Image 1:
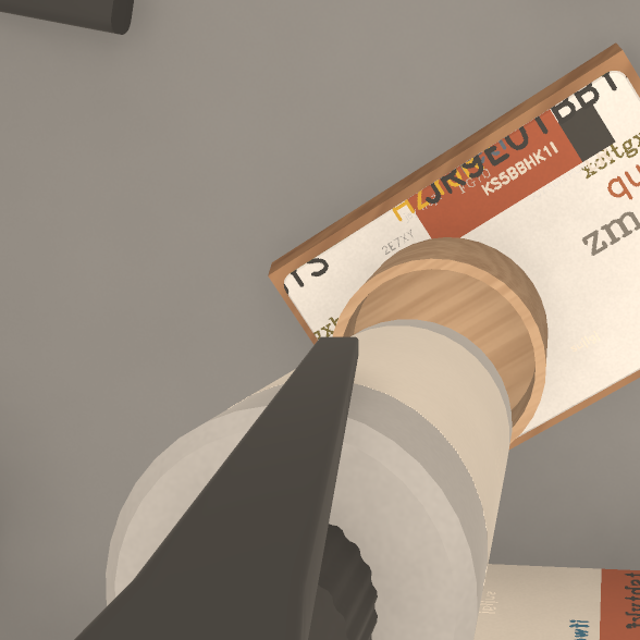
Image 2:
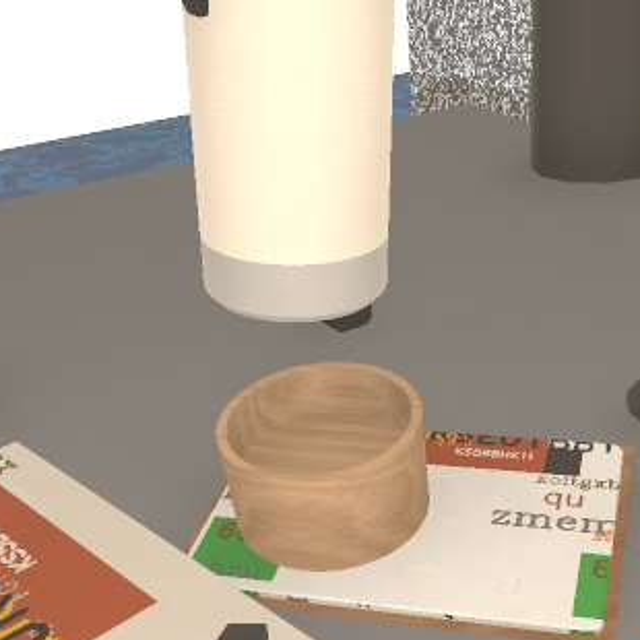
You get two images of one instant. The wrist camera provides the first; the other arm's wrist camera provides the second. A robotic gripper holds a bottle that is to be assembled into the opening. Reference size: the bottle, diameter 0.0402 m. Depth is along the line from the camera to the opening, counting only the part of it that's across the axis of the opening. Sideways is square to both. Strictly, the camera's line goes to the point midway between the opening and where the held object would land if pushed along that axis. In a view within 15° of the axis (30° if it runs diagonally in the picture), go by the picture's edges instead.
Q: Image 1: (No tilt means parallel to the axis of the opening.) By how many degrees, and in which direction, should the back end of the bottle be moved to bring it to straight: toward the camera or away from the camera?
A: 8°, away from the camera
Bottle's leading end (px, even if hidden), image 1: x=410, y=419
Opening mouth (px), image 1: x=436, y=365
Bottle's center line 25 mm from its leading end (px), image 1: x=388, y=451
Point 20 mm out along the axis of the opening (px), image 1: x=424, y=394
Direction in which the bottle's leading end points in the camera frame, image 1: [0.10, -0.03, 0.99]
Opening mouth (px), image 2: x=318, y=417
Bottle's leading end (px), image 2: x=296, y=289
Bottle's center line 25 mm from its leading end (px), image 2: x=293, y=175
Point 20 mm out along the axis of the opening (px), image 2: x=307, y=346
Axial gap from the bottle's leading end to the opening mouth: 34.6 mm
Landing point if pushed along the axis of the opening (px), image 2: x=317, y=416
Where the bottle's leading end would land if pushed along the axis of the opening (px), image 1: x=434, y=365
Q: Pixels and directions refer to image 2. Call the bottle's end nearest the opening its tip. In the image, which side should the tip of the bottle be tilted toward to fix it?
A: Right
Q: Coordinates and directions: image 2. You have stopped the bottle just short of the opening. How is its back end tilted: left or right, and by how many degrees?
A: Right, 8°
